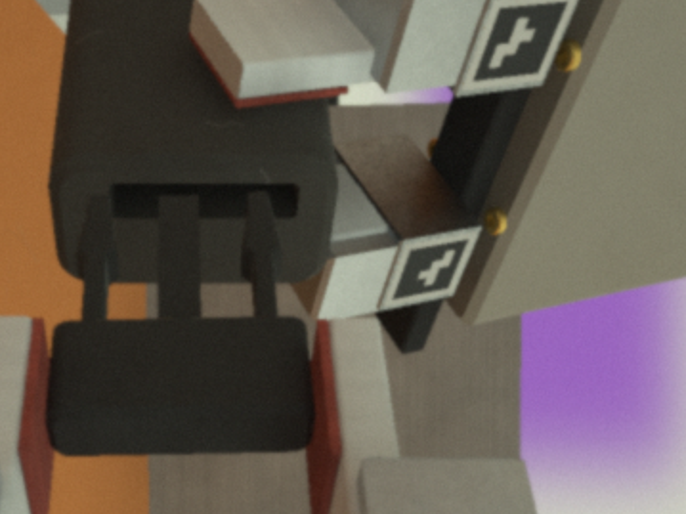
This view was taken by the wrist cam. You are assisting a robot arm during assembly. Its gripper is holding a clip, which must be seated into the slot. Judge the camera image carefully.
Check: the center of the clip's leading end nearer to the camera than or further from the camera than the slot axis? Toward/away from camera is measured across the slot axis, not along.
Nearer

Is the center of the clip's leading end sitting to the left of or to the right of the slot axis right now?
Left

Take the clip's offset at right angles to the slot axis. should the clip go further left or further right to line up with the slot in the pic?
further right

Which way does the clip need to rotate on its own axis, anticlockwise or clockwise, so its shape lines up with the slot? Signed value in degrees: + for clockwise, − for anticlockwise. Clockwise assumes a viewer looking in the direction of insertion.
1

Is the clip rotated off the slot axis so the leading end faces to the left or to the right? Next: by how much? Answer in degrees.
0°

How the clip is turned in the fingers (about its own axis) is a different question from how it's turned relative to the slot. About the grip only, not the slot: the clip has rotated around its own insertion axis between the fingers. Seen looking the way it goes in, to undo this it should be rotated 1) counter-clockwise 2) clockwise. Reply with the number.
2

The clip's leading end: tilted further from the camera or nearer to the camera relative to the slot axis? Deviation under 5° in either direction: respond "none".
none

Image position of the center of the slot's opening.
x=204, y=201

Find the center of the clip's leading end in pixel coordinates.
x=179, y=210

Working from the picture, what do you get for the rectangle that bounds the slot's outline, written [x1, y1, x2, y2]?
[108, 182, 300, 218]

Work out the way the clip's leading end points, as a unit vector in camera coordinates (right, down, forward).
[-0.02, -0.78, 0.63]

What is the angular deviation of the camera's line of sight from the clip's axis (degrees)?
42

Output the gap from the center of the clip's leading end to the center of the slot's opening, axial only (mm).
7

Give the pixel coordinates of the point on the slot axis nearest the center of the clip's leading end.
x=204, y=237

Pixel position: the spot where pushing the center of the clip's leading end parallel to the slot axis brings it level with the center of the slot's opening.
x=179, y=174

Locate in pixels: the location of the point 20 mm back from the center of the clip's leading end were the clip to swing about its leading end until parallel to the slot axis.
x=178, y=320
